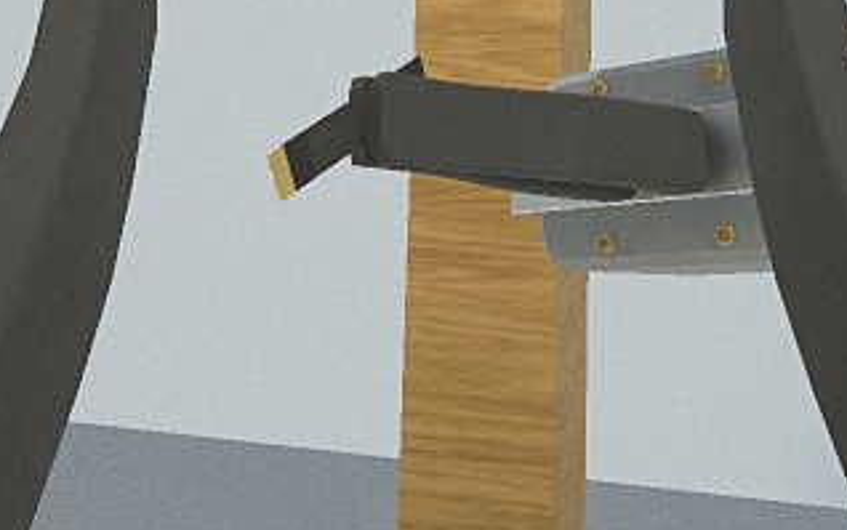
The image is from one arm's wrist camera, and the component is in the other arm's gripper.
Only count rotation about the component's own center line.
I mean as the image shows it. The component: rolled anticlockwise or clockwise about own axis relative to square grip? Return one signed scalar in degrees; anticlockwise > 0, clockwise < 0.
-11.7
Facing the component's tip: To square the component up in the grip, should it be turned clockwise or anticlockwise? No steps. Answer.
anticlockwise
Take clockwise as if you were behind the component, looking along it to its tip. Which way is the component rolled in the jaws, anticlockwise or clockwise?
anticlockwise
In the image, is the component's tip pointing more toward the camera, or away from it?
toward
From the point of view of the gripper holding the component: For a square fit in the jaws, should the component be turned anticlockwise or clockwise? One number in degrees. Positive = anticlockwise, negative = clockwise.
-11.7
